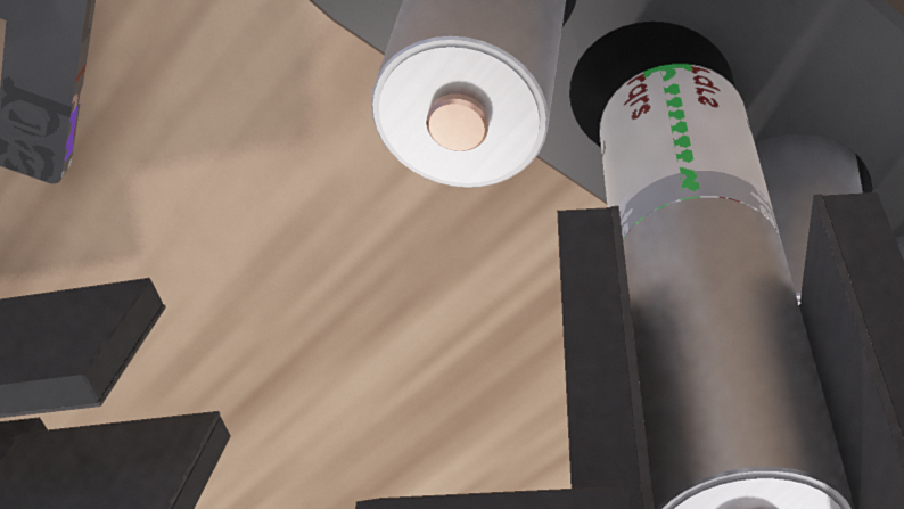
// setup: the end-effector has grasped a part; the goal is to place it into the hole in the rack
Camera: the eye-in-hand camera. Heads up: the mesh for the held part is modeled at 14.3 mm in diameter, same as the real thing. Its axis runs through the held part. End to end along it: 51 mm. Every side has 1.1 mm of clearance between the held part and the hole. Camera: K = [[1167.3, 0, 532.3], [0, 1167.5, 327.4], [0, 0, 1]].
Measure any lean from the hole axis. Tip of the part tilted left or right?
Left
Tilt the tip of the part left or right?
Right
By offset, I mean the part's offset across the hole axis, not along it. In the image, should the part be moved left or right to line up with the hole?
Left
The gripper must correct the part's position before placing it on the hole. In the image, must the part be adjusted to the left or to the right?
To the left
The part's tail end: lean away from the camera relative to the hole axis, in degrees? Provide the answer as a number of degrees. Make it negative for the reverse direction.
-1
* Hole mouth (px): (651, 95)
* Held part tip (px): (672, 126)
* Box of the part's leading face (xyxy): [599, 62, 745, 185]
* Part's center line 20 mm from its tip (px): (696, 255)
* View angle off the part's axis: 34 degrees
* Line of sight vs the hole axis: 33 degrees
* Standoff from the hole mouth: 3.9 mm
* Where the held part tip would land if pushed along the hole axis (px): (672, 104)
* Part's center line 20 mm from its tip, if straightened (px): (671, 260)
